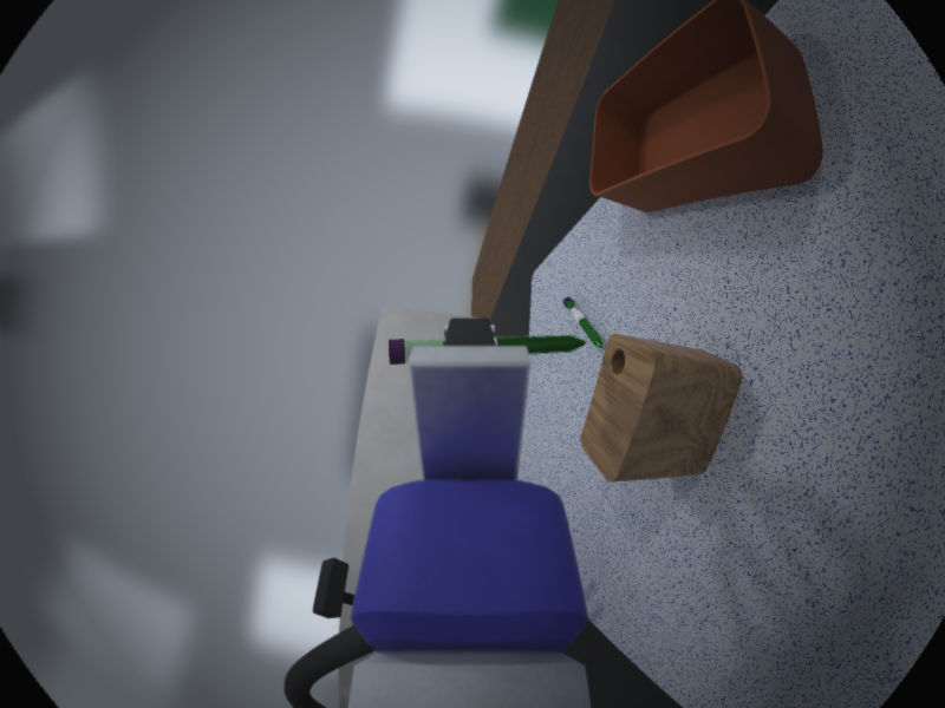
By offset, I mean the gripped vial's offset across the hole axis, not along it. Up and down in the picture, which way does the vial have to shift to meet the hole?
Down

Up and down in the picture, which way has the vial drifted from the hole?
Up

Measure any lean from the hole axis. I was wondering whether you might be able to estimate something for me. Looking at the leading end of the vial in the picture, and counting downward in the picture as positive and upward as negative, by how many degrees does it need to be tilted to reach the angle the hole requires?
+10°

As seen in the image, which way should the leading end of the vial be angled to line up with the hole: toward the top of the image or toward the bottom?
bottom

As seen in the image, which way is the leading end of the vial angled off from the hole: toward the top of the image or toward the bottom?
top

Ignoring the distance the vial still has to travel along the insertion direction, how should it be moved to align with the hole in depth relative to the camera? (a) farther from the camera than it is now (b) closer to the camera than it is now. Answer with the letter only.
b

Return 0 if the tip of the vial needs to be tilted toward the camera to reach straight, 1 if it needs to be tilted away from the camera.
0
